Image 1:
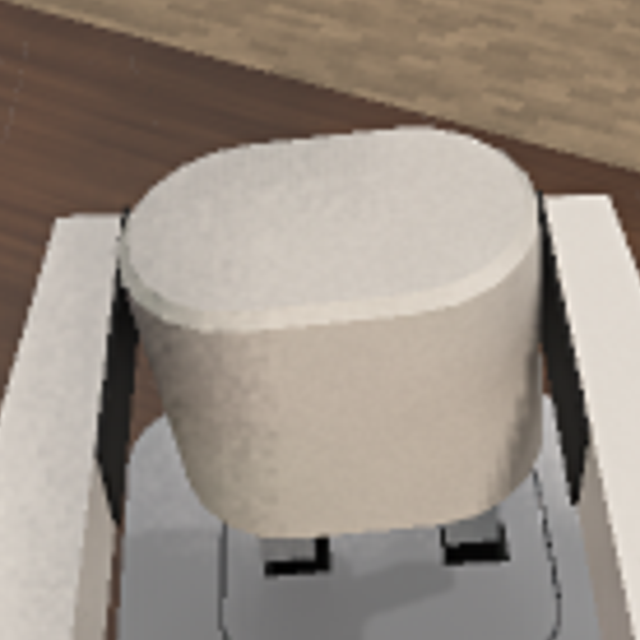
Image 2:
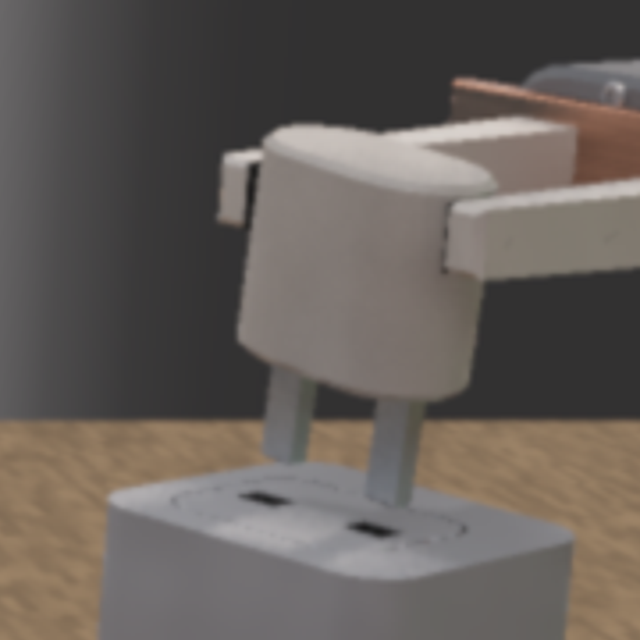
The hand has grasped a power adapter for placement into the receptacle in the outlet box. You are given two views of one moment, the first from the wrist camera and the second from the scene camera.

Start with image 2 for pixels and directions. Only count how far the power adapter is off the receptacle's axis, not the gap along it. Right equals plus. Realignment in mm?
-2 mm
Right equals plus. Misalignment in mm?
2 mm
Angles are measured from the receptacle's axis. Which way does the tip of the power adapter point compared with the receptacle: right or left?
Left
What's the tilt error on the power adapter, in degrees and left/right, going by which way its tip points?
3° left
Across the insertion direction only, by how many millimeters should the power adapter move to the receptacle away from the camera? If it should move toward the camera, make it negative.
-1 mm
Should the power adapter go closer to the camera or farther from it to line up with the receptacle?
Closer
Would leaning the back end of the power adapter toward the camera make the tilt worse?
Yes
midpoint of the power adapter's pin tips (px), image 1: (380, 539)
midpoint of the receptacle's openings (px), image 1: (386, 549)
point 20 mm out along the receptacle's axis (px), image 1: (385, 451)
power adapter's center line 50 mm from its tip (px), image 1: (327, 234)
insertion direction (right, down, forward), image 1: [0.02, 0.67, 0.74]
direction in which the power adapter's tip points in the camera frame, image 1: [0.11, 0.68, 0.72]
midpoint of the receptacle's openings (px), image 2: (318, 514)
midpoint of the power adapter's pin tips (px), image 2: (334, 480)
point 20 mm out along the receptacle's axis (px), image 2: (329, 388)
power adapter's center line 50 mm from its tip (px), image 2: (378, 170)
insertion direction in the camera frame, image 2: [-0.08, 0.99, 0.14]
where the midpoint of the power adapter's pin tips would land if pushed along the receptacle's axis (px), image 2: (331, 513)
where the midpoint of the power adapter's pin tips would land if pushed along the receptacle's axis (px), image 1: (380, 563)
